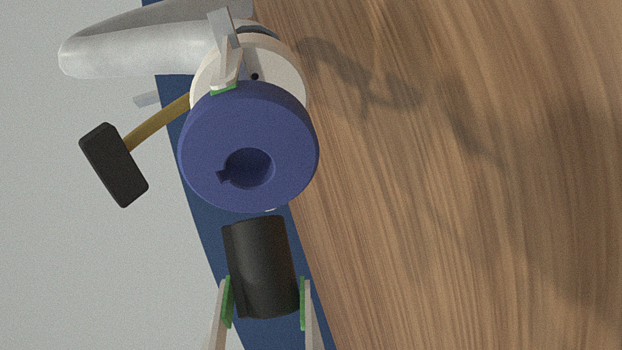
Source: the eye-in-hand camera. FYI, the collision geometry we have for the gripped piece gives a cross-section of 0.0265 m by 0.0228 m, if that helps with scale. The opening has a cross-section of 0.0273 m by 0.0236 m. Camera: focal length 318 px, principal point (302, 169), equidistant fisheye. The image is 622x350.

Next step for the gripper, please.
Swing the gripped piece's tail end 9° to the left and 39° toward the viewer, pivoting on its leading end. Turn it 9° anticlockwise, as seen from its tail end. Move the gripped piece 2.8 mm to the left and 4.7 mm toward the viewer. Then push it straight in.
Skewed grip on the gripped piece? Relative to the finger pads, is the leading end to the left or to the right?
left
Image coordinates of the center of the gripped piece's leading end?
(256, 220)
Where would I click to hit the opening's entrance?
(249, 169)
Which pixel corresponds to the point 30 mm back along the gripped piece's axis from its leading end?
(270, 290)
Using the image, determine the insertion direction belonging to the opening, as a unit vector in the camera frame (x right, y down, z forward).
[-0.14, -0.57, 0.81]
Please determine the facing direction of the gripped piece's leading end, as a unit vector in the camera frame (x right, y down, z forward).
[-0.20, -0.95, 0.24]
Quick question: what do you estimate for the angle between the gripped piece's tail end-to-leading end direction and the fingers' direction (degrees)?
36°
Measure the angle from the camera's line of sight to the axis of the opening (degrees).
35°
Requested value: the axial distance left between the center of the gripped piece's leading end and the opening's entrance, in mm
30.5 mm
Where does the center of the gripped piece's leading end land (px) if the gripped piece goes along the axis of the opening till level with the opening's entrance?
(255, 177)
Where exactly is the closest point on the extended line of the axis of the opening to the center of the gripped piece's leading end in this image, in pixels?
(249, 211)
